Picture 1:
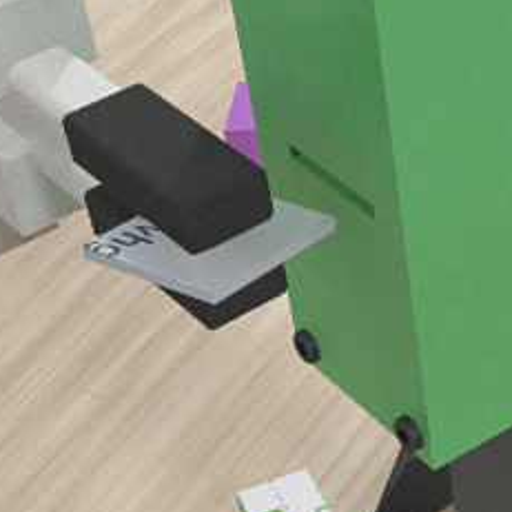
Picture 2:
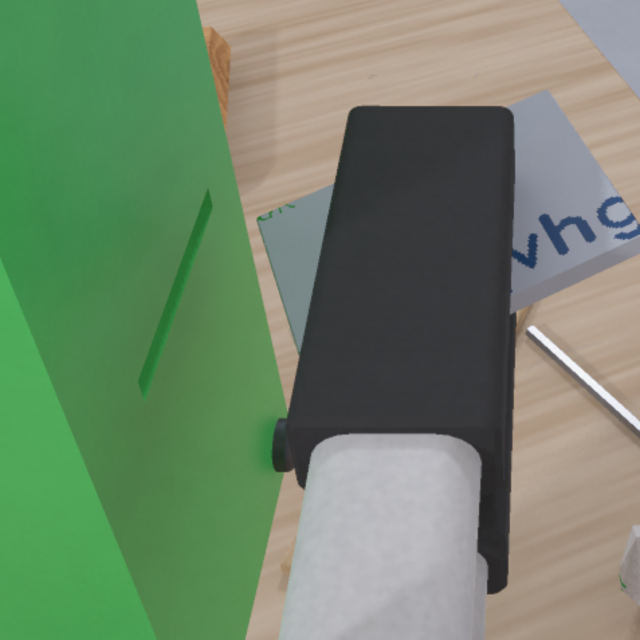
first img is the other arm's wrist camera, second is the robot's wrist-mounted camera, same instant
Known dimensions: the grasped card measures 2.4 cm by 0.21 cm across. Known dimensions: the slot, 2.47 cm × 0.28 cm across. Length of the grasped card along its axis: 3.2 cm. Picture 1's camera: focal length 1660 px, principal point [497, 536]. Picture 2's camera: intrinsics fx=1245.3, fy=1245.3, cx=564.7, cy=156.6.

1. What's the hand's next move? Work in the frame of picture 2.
Tilt the grasped card's rear end 26° toward the bottom of the picture and 7° to the near side, pivoting on its leading end. Move the grasped card 1.4 mm toward the top of the picture and 1.0 mm to the far side. Then slide it straight in.
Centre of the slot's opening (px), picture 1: [331, 181]
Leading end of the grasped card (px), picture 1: [272, 203]
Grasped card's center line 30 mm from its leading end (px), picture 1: [155, 270]
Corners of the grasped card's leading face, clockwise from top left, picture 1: [211, 177], [336, 217], [335, 229], [211, 189]
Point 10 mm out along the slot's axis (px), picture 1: [279, 205]
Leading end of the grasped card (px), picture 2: [284, 304]
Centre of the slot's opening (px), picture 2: [178, 286]
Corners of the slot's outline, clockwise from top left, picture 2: [208, 187], [213, 207], [144, 402], [137, 381]
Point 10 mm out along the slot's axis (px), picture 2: [285, 289]
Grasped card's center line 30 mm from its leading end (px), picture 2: [577, 171]
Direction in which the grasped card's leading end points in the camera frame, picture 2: [-0.90, 0.41, -0.14]
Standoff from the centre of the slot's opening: 10.2 mm
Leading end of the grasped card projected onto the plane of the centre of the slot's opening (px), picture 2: [174, 302]
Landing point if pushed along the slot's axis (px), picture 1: [325, 178]
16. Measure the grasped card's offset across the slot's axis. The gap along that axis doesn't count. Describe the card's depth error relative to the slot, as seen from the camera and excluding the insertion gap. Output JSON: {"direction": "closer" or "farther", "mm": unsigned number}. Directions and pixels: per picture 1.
{"direction": "farther", "mm": 1.5}
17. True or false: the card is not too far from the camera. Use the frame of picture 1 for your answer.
False
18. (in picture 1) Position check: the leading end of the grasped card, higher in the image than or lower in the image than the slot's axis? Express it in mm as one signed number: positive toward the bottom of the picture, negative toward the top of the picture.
-0.8
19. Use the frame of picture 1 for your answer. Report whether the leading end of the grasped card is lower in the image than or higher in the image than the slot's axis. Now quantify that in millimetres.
Higher, 0.8 mm
